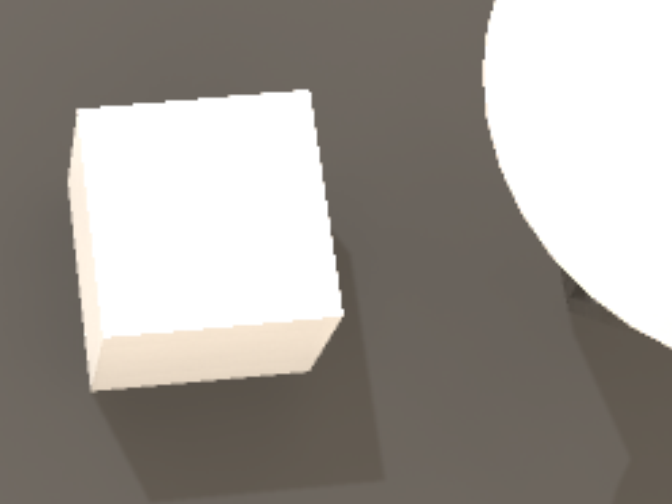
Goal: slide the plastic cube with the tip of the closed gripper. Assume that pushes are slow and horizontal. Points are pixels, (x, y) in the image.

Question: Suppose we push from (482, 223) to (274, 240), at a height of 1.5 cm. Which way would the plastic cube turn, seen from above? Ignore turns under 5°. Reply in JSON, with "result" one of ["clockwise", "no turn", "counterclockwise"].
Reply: {"result": "no turn"}
